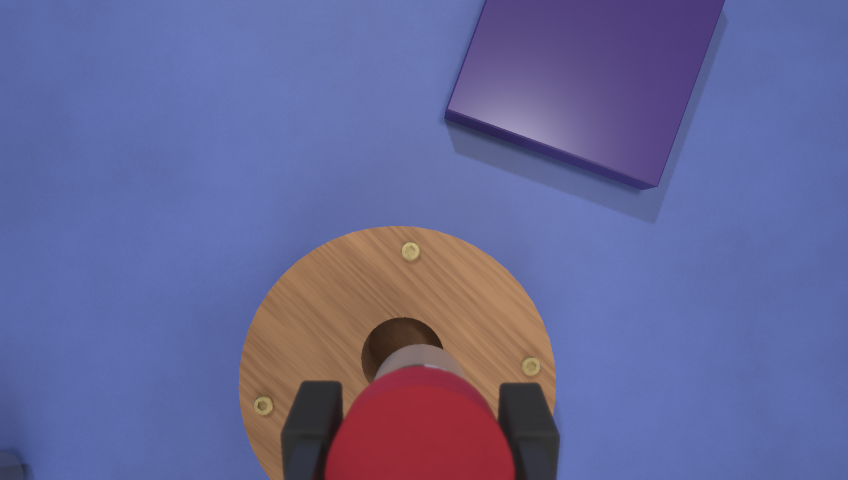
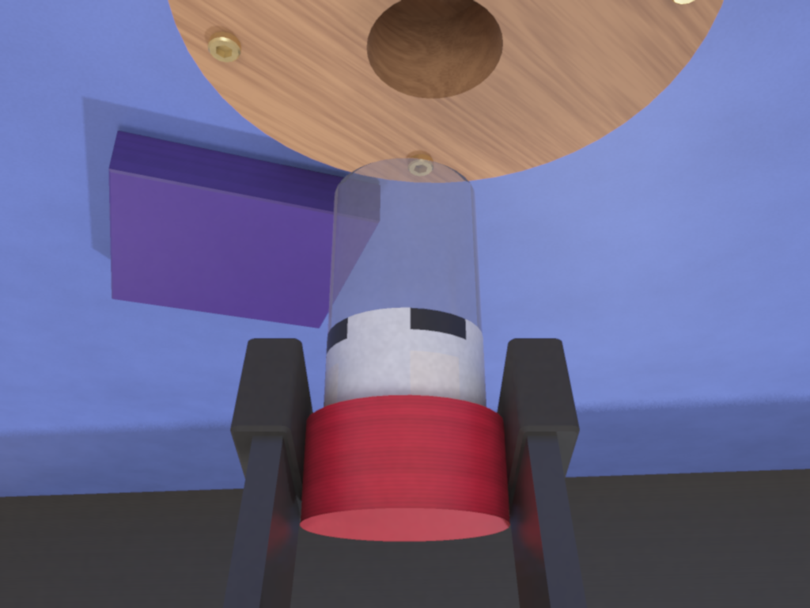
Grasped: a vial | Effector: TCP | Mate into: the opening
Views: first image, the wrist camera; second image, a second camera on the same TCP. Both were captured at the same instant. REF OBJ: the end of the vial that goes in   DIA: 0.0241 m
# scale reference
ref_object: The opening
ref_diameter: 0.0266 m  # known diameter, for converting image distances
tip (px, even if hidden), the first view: [420, 391]
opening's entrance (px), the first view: [402, 358]
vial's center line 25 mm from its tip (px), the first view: [420, 421]
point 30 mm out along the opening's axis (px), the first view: [398, 384]
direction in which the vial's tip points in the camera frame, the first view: [0.00, 0.03, 1.00]
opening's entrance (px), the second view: [434, 49]
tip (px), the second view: [405, 196]
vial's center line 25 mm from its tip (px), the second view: [405, 330]
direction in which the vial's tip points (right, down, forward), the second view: [0.00, -0.90, 0.44]
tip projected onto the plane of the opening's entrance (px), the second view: [404, 48]
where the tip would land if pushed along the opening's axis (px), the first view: [421, 360]
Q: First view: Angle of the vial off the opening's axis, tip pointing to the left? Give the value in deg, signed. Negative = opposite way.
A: 0
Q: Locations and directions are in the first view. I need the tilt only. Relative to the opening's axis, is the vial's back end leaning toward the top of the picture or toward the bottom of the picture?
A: up
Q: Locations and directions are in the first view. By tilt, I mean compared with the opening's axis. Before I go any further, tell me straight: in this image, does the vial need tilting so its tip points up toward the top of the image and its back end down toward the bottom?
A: Yes
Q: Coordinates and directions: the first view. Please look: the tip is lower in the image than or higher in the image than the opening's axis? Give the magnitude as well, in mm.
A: 0 mm
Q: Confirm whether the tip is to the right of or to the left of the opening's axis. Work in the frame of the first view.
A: right
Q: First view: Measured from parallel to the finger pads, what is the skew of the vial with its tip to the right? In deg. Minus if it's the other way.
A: 0
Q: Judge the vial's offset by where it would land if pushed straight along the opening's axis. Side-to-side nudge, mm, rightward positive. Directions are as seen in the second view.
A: 6 mm
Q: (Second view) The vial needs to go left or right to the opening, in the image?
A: Right
